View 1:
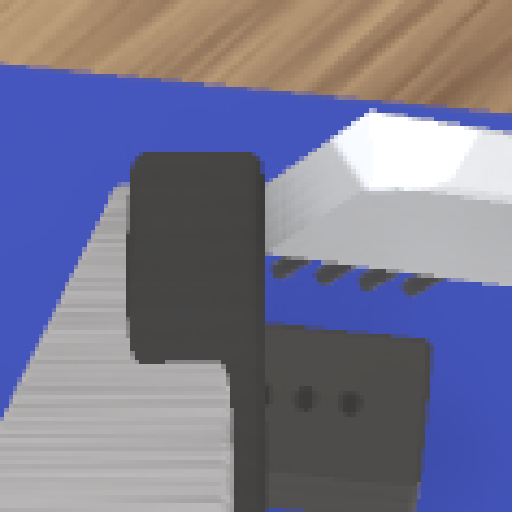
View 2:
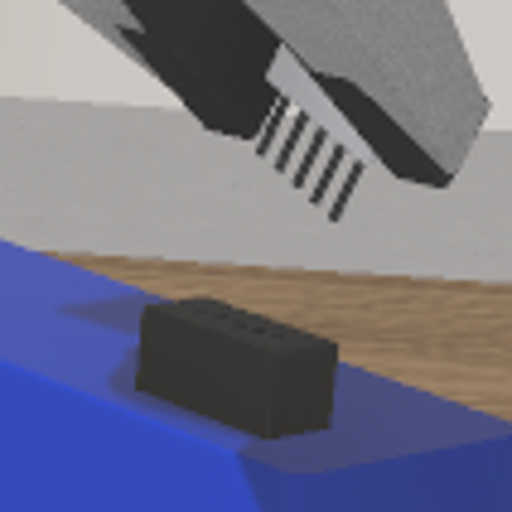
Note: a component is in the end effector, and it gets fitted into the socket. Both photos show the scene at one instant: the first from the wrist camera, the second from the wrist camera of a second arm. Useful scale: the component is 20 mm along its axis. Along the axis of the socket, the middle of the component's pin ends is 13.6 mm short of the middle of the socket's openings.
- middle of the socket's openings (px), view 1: (261, 393)
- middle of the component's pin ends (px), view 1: (323, 276)
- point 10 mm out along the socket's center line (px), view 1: (261, 339)
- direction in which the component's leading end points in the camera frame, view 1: [-0.41, 0.31, 0.86]
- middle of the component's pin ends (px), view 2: (296, 185)
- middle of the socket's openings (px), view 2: (239, 323)
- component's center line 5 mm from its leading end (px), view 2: (317, 141)
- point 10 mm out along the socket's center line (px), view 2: (249, 219)
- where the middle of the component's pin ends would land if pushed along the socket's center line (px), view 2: (282, 328)
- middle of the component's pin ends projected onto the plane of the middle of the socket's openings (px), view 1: (319, 354)

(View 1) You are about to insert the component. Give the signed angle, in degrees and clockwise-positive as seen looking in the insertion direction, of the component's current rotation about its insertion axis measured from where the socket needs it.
-7°

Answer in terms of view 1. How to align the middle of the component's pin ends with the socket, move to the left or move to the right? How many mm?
left, 3.2 mm

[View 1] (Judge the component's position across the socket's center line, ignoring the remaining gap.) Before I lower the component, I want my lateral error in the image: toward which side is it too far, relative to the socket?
The right.

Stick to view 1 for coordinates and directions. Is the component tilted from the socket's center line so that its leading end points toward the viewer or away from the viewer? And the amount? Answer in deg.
away, 1°

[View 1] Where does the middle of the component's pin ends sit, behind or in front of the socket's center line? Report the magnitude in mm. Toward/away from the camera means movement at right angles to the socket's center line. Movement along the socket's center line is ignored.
behind, 2.4 mm
